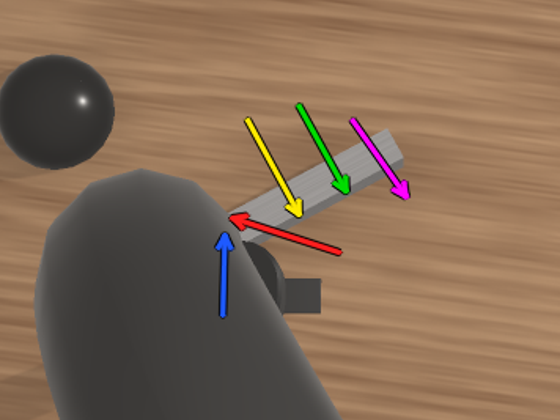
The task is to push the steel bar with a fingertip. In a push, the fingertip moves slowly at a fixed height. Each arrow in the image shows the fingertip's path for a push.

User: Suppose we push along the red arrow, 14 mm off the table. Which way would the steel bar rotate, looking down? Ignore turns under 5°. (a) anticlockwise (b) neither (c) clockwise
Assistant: c
